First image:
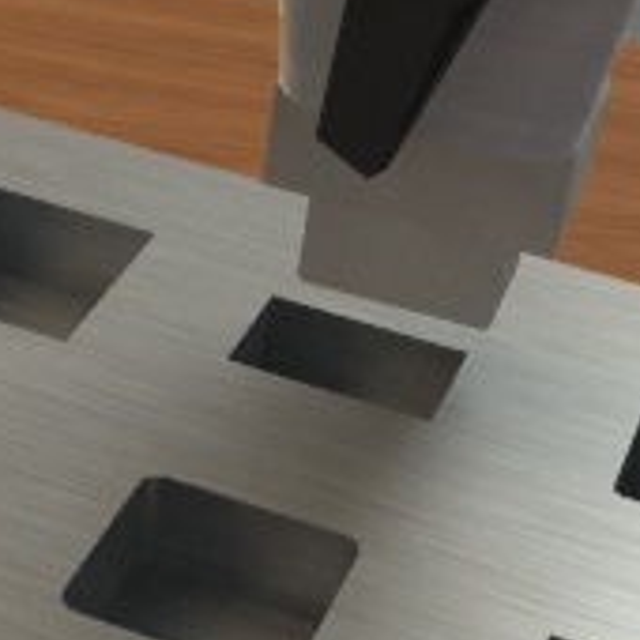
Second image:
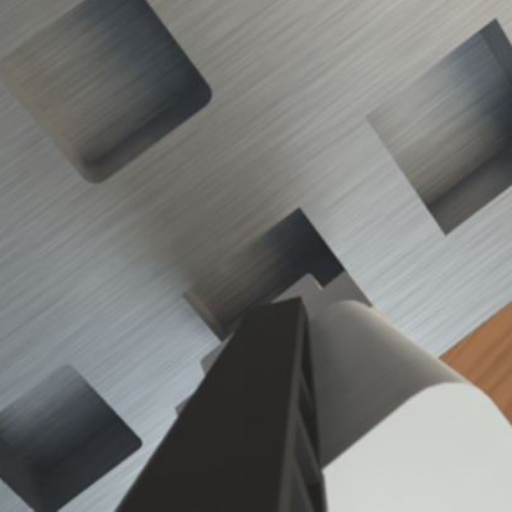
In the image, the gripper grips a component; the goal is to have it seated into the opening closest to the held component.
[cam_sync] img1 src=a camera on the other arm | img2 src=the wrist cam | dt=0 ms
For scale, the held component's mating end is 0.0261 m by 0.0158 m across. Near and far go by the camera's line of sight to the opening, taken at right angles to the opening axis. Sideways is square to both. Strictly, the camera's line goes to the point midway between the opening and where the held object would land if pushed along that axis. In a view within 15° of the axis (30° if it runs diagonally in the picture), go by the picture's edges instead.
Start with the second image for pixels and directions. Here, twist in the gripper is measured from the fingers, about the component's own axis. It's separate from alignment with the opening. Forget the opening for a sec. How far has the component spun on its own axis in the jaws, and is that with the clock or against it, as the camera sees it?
19.6 degrees against the clock
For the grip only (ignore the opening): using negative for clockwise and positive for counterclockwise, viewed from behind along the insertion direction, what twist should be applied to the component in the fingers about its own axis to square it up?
-19.6°
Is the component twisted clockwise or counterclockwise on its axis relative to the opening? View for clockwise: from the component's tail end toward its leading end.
counterclockwise
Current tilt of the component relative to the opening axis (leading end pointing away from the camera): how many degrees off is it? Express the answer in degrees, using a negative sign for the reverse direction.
0.0
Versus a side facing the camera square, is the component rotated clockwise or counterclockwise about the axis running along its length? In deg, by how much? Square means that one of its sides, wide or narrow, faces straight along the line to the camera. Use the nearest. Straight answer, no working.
11.7° counterclockwise
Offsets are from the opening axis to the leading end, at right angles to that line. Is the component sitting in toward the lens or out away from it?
out
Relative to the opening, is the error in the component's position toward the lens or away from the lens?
Away from the lens
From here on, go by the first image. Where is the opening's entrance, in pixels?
[348, 356]
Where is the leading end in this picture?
[406, 278]
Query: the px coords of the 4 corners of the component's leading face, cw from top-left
[333, 229], [509, 275], [484, 330], [301, 281]
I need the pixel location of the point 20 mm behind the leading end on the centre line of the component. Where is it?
[433, 146]
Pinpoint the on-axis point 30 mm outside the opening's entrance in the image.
[385, 161]
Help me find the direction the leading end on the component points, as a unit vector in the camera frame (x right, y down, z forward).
[-0.06, 0.78, 0.62]
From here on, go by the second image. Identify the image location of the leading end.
[277, 342]
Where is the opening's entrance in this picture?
[266, 283]
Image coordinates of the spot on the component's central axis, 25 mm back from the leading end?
[313, 410]
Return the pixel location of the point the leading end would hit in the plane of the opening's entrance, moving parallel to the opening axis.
[265, 318]
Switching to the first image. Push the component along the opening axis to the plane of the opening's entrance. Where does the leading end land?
[393, 343]
